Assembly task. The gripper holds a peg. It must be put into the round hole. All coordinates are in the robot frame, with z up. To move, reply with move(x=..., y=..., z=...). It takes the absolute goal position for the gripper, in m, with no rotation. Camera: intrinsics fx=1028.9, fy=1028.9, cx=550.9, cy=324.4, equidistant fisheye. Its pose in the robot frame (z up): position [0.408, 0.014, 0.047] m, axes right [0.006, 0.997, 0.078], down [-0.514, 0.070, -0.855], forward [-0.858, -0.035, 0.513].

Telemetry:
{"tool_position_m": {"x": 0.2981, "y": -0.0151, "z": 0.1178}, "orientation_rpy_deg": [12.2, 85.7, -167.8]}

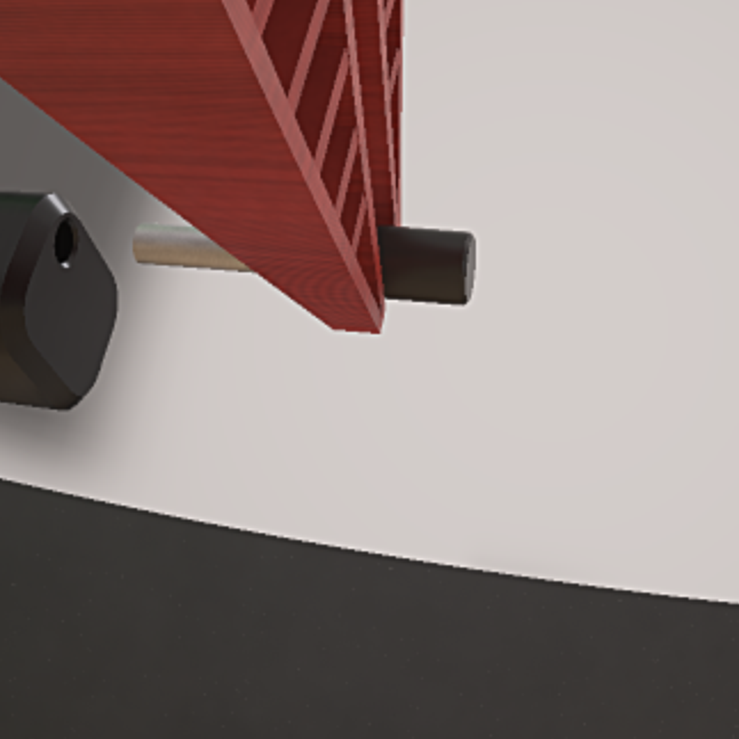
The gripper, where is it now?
{"x": 0.2981, "y": -0.0151, "z": 0.1178}
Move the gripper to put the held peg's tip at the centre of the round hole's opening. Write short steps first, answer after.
Now at {"x": 0.2981, "y": -0.0151, "z": 0.1178}
Move by {"x": 0.0011, "y": -0.0108, "z": -0.0013}
x: 0.2981 + 0.0011 = 0.2992
y: -0.0151 - 0.0108 = -0.0259
z: 0.1178 - 0.0013 = 0.1165
=> move(x=0.2992, y=-0.0259, z=0.1165)
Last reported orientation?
[12.2, 85.7, -167.8]
